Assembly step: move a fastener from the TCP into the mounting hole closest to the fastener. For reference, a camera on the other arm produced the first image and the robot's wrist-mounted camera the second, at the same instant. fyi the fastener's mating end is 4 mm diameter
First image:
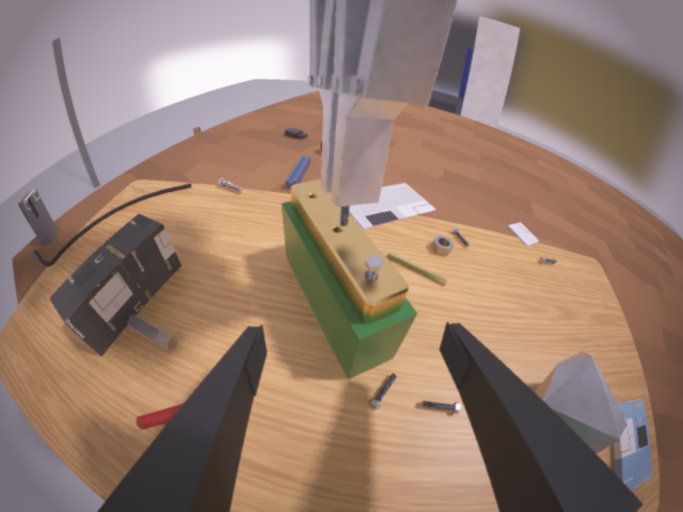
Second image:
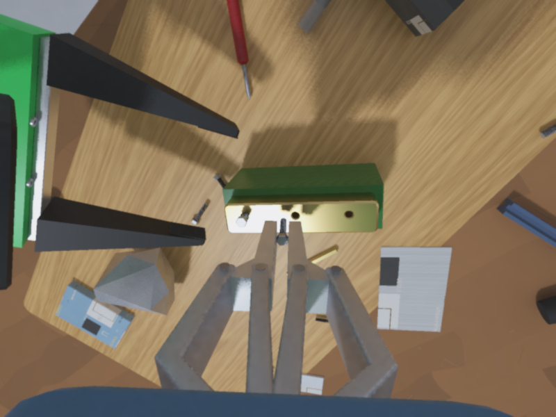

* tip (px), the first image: [343, 224]
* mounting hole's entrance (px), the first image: [337, 228]
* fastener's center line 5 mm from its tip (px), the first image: [344, 214]
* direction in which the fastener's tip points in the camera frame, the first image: [-0.06, 0.79, 0.60]
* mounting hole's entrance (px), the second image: [295, 215]
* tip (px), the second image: [283, 220]
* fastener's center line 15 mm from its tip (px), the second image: [282, 233]
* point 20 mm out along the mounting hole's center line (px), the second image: [291, 230]
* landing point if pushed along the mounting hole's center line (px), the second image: [285, 215]
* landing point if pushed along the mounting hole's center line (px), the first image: [342, 237]

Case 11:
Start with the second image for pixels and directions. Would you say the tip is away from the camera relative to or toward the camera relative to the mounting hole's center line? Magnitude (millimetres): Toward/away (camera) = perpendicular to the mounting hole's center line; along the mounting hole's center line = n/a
1.5 mm away

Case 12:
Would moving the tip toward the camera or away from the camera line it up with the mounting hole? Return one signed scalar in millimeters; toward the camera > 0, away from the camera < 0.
1.5

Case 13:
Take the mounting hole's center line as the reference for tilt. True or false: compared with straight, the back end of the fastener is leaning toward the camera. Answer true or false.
false

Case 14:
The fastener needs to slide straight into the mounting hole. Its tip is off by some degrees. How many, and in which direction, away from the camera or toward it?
2 degrees, toward the camera.

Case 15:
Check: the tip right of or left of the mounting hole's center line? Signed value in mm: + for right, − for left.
-6.0

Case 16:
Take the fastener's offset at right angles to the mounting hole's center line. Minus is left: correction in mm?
6.0 mm

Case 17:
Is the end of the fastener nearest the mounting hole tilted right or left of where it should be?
left
